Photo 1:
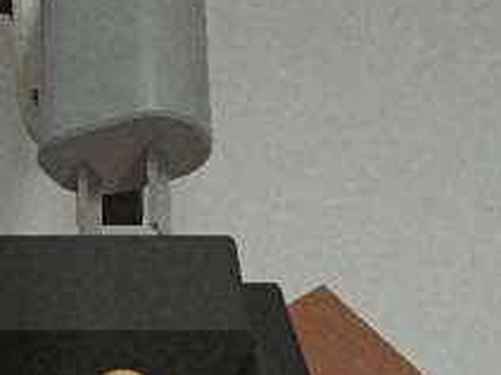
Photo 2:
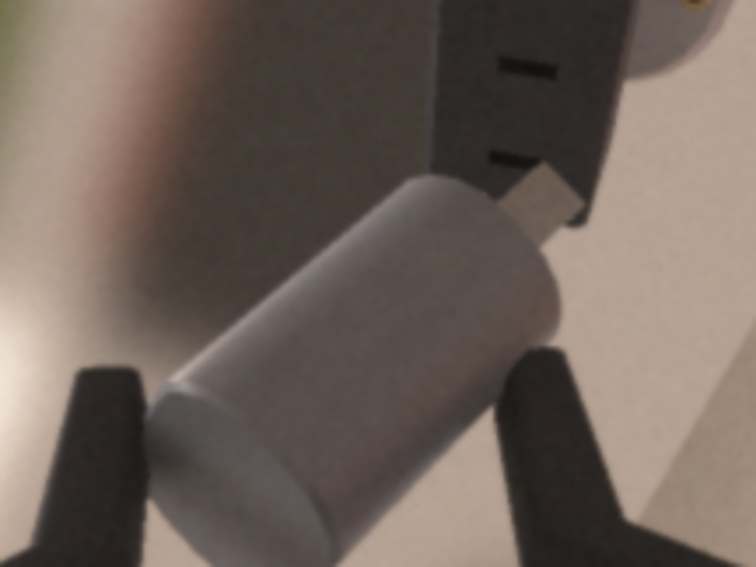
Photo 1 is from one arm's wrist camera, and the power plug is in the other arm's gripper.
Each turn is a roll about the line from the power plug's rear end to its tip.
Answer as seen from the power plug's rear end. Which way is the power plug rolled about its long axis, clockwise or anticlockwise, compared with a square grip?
clockwise

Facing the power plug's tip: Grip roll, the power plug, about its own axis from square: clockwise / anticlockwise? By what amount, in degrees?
anticlockwise, 26°

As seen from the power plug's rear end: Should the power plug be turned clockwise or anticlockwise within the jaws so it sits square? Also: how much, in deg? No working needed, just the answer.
anticlockwise, 26°

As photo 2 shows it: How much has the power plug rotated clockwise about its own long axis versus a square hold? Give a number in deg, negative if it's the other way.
26
